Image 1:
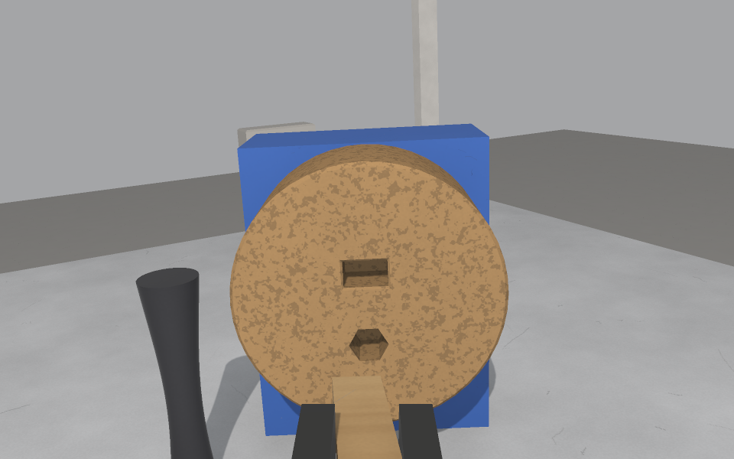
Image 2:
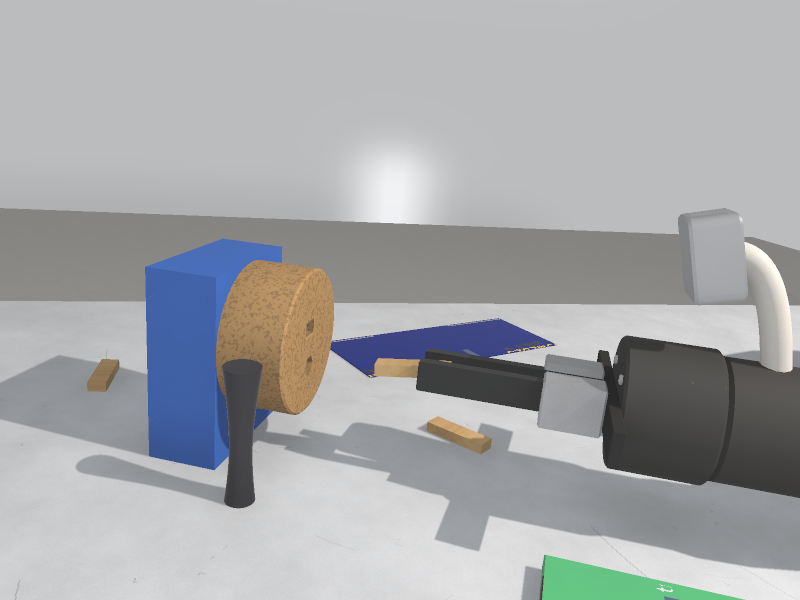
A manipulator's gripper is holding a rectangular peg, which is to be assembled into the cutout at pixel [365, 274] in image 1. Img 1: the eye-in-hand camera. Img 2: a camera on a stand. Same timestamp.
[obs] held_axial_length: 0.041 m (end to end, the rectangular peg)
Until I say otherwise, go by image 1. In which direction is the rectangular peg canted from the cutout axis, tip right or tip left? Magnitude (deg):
Left, 4 deg

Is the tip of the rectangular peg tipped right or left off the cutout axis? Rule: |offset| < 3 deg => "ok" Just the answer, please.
Left

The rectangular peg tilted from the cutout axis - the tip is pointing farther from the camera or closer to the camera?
Farther

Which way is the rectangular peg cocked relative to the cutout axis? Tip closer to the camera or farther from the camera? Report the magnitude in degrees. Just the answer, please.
Farther, 6 deg

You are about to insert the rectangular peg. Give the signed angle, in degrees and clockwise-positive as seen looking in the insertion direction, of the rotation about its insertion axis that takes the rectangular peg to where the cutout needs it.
-3°

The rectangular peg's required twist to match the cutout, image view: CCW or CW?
CCW

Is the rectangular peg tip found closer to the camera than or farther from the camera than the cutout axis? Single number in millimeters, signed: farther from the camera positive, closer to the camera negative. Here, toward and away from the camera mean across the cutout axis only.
15.5

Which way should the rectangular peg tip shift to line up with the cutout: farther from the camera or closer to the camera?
Closer
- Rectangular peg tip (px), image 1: [356, 389]
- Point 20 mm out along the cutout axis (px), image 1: [365, 299]
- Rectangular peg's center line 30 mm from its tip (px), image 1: [366, 449]
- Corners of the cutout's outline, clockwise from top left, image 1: [341, 262], [387, 260], [388, 286], [343, 288]
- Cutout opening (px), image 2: [310, 328]
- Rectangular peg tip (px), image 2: [376, 367]
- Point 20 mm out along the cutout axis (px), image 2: [344, 333]
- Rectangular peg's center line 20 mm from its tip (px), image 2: [412, 368]
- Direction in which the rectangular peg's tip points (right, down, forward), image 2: [-0.99, -0.03, 0.15]
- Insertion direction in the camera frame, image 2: [-0.97, -0.15, 0.20]
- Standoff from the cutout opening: 40.3 mm
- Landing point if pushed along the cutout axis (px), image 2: [307, 355]
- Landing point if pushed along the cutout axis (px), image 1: [358, 323]
